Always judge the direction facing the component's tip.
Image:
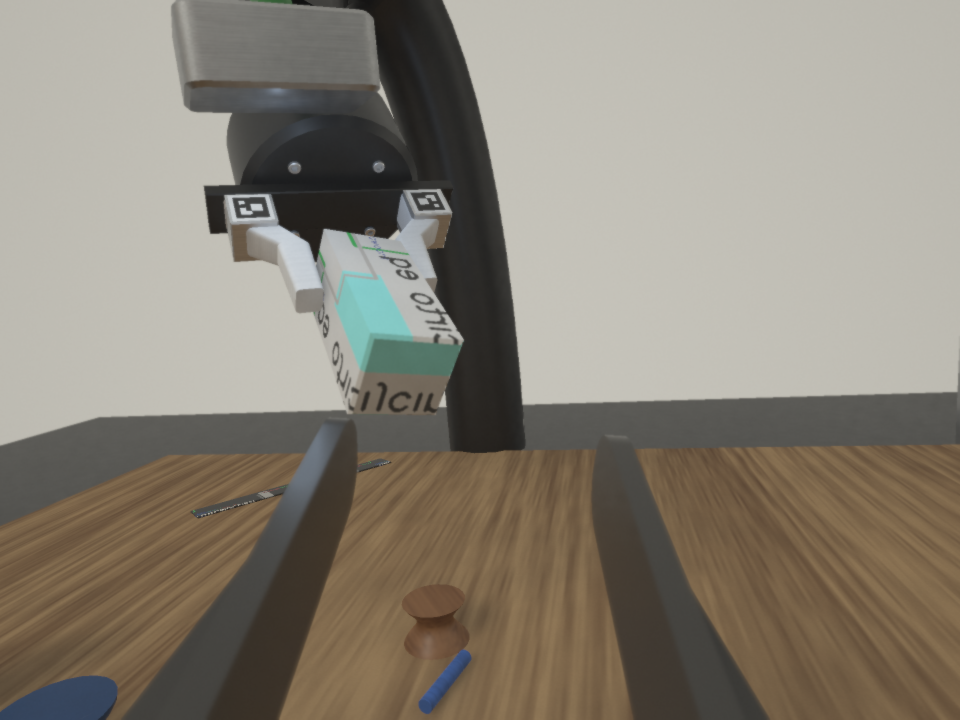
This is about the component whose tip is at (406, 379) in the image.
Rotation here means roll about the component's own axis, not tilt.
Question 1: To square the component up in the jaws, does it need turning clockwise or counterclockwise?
counterclockwise

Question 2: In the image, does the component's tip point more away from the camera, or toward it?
toward

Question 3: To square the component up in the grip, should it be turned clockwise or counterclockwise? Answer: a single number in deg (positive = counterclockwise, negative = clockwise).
12.1
